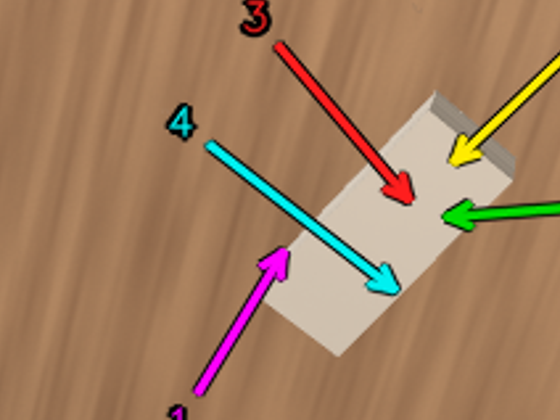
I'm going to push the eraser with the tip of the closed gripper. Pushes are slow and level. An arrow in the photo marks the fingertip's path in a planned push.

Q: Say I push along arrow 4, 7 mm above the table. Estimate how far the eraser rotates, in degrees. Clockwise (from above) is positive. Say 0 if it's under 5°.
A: -45
